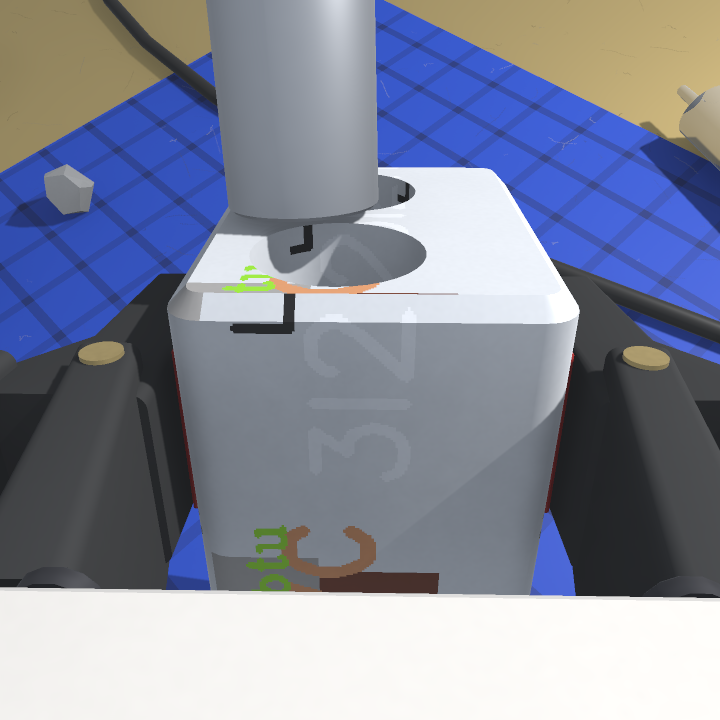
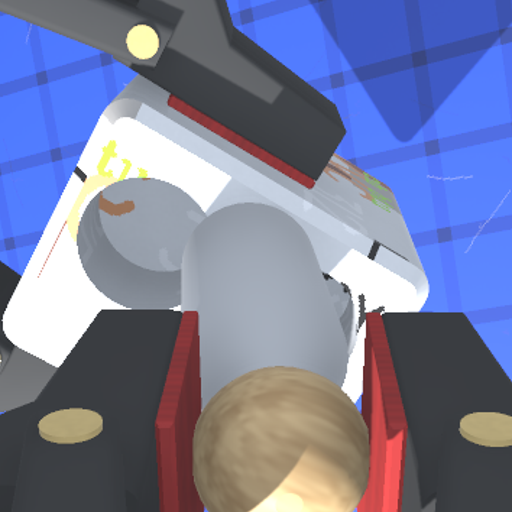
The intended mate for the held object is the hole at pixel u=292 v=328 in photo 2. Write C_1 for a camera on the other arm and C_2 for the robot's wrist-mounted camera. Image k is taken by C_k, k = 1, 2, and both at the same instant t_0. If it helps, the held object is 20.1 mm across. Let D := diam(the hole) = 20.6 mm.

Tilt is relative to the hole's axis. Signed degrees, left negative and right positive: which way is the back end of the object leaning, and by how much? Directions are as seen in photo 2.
+5°

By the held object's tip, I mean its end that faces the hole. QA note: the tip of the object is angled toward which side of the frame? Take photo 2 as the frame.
Left

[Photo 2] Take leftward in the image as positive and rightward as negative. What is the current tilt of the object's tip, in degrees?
5°

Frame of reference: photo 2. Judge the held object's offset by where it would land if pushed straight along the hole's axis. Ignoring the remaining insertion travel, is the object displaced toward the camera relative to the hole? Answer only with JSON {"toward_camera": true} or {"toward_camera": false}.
{"toward_camera": true}

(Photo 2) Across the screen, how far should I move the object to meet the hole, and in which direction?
7.0 mm to the right

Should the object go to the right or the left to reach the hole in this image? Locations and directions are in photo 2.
The right

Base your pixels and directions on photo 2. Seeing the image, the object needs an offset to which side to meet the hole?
The right
